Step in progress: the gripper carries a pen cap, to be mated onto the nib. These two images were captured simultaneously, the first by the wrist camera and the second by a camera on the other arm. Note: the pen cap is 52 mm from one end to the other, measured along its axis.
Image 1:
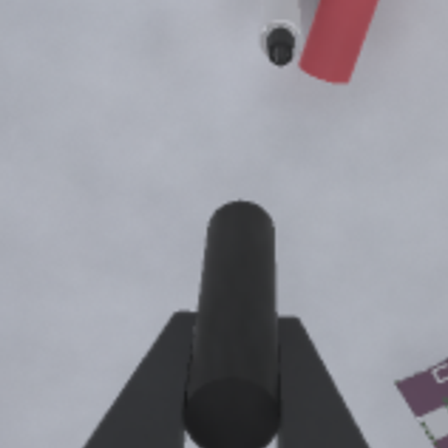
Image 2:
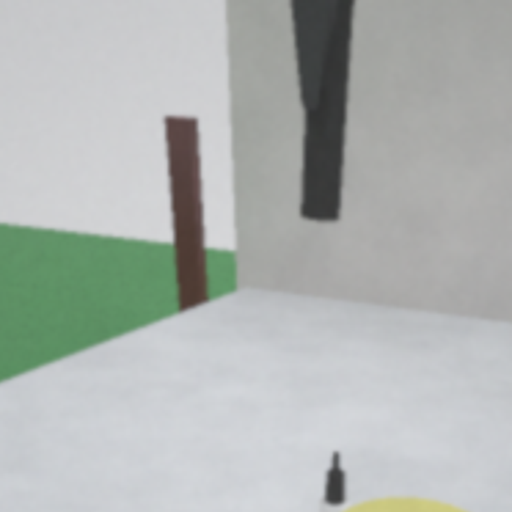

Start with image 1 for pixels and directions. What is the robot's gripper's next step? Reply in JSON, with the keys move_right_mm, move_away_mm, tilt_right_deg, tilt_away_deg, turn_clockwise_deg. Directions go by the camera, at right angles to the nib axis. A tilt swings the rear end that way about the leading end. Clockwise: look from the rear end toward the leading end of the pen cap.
{"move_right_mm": 6.4, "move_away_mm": -7.8, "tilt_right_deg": -1, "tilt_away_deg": 3, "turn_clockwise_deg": 0}
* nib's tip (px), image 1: (280, 62)
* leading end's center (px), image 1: (241, 230)
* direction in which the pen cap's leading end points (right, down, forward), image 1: [0.01, -0.32, 0.95]
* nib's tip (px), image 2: (336, 452)
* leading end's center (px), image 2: (320, 218)
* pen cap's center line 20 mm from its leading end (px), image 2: (324, 139)
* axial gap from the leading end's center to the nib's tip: 68.7 mm
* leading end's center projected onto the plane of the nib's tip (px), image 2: (317, 442)
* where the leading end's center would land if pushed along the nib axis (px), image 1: (252, 92)

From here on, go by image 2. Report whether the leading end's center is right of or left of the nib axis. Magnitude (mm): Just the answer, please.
6.1 mm left

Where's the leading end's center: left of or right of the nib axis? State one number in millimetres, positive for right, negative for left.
-6.1

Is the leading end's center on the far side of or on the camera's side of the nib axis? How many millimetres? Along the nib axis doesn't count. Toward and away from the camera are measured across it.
8.1 mm to the far side

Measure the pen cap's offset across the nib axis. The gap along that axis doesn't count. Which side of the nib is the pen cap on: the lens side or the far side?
the far side
